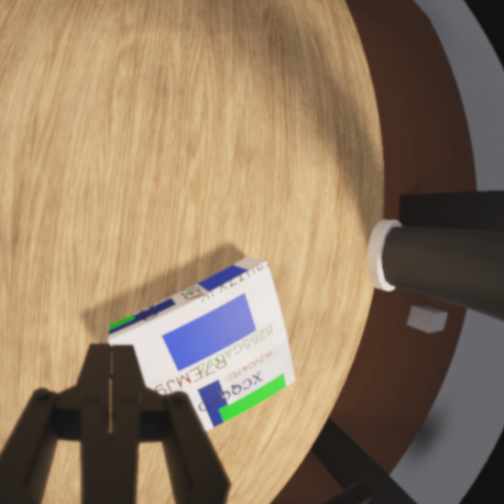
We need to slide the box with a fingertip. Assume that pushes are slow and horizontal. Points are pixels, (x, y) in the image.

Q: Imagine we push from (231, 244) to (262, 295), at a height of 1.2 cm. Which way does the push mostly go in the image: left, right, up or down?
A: down

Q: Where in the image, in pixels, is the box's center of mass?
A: (211, 359)

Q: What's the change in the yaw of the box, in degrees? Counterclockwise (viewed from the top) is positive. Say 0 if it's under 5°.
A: -21
